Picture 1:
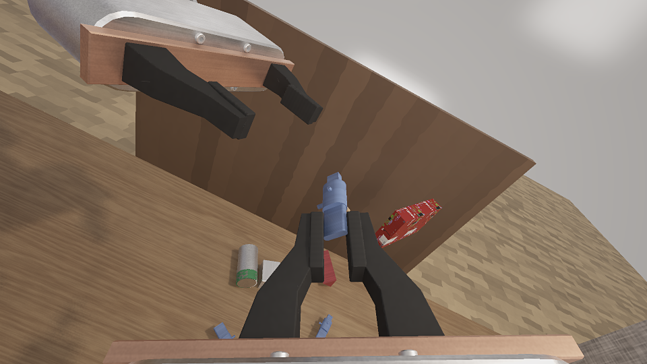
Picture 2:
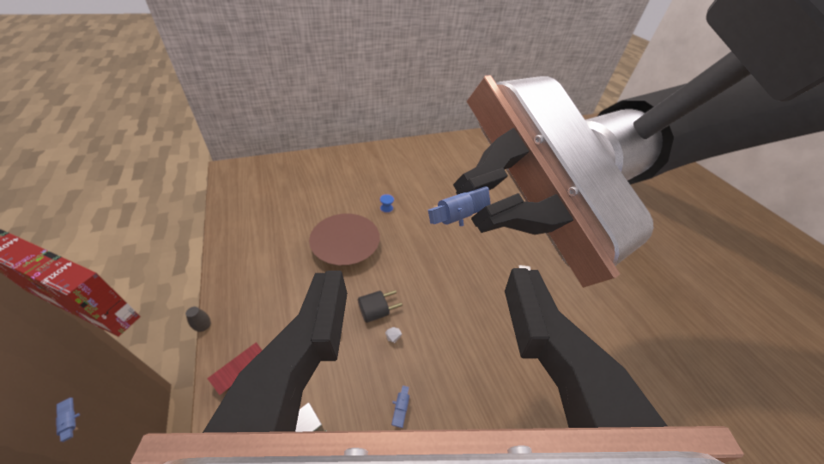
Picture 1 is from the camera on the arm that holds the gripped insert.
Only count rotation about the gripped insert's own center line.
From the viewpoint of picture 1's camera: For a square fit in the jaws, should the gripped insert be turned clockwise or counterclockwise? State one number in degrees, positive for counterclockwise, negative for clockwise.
-31
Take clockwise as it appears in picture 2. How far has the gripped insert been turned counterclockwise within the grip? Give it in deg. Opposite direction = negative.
-31
